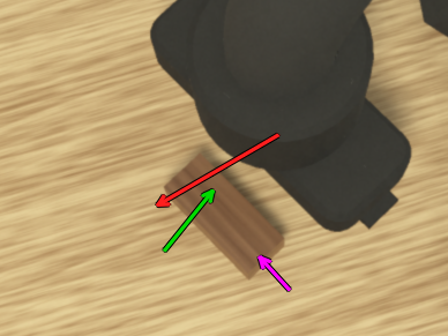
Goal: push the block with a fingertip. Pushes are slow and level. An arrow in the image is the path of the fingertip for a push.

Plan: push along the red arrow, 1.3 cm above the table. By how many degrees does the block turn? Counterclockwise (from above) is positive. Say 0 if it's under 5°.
56
